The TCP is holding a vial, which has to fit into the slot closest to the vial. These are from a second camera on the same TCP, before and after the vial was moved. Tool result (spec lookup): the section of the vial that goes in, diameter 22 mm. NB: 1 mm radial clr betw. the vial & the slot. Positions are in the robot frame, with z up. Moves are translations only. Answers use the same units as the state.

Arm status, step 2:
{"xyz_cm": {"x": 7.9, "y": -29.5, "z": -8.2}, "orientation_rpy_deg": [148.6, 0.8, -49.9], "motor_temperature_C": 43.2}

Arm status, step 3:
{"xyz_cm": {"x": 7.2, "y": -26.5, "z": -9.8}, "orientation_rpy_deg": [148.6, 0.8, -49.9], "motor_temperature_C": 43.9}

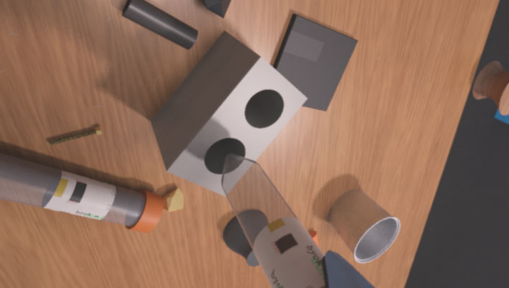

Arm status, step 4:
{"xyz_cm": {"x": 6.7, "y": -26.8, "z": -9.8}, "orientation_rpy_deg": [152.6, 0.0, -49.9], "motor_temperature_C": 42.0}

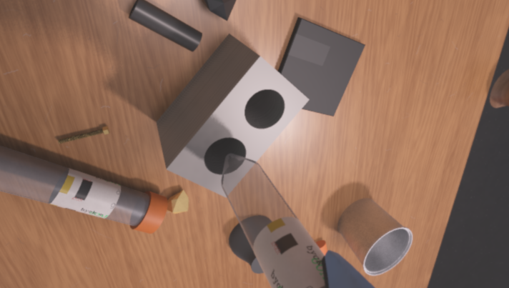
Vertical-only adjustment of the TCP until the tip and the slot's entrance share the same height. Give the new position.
{"x": 6.7, "y": -26.8, "z": -10.0}

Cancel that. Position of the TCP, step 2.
{"x": 7.9, "y": -29.5, "z": -8.2}

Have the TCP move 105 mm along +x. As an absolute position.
{"x": 17.2, "y": -26.8, "z": -9.8}
